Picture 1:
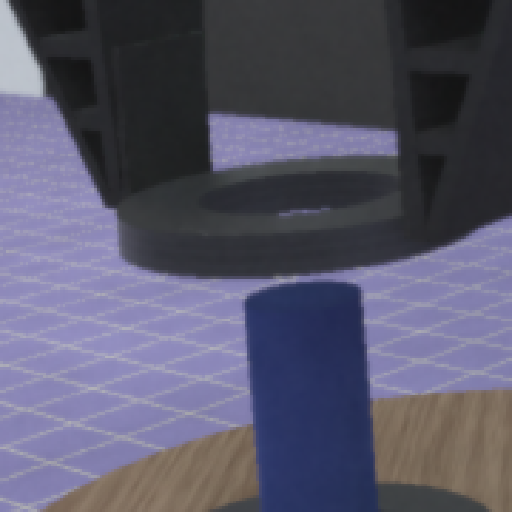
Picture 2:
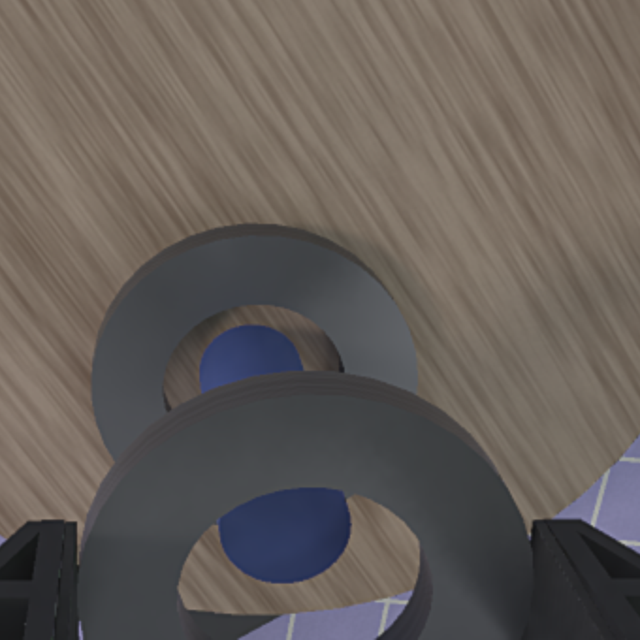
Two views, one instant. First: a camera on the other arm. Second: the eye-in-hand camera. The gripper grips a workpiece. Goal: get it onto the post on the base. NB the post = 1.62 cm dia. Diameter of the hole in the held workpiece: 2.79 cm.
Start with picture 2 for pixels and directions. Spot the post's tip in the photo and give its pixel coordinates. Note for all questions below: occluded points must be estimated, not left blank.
(285,528)
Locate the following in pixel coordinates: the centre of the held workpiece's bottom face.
(297,565)
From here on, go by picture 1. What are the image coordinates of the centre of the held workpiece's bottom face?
(304,232)
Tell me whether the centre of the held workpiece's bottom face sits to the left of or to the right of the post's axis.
Right
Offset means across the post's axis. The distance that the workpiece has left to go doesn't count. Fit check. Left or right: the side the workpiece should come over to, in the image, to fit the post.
Left
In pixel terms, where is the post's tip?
(302,295)
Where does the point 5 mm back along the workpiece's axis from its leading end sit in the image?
(301,196)
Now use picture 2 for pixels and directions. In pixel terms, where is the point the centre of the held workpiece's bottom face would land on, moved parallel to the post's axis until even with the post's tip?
(287,520)
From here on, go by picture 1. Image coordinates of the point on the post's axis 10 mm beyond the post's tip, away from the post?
(296,224)
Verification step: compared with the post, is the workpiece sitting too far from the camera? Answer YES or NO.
YES
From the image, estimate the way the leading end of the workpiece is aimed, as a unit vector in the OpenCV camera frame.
[0.07, 0.99, 0.09]
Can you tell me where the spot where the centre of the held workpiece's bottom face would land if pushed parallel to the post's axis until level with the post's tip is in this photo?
(309,294)
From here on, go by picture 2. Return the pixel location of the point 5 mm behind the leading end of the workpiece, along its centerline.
(303,594)
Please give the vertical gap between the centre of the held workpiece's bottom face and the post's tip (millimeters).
9
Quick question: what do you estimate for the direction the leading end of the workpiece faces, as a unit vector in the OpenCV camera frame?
[0.00, -0.31, 0.95]
